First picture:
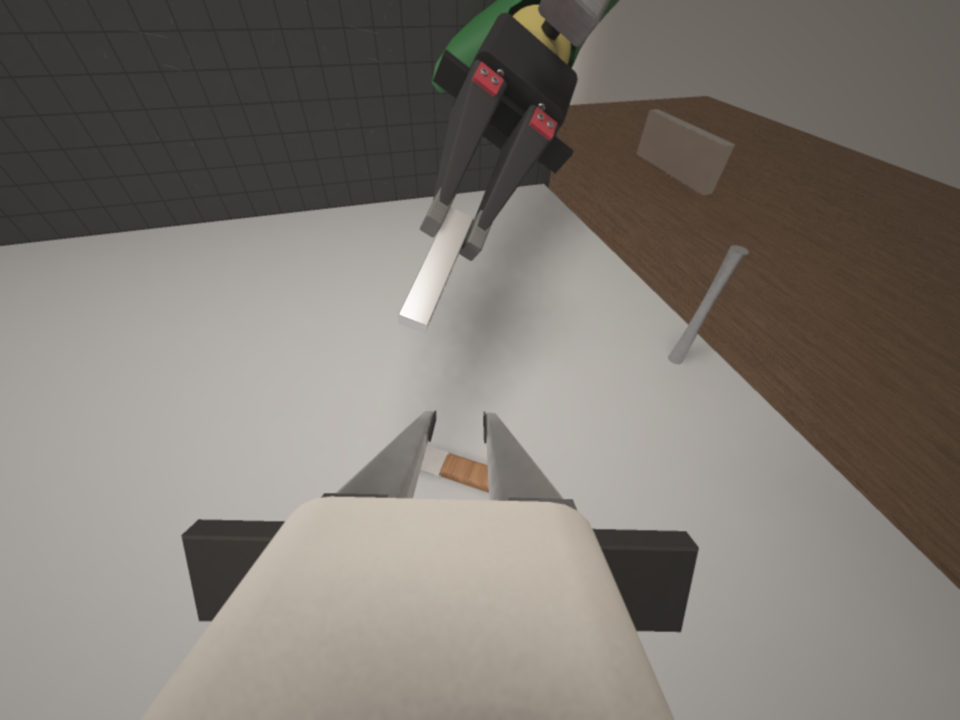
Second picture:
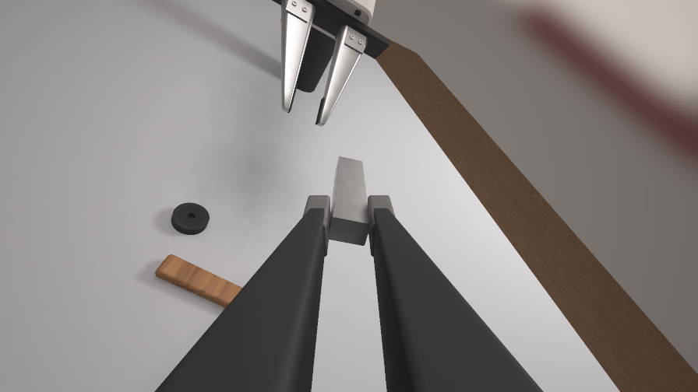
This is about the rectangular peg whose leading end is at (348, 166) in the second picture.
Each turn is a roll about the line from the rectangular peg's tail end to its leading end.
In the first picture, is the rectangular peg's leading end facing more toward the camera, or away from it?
toward
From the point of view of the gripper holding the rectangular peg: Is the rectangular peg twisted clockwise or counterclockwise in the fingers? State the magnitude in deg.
clockwise, 13°
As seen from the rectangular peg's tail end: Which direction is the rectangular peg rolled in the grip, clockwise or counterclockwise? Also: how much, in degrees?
clockwise, 13°
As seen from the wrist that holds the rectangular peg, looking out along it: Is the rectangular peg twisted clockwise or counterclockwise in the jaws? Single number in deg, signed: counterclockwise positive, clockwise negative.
-13
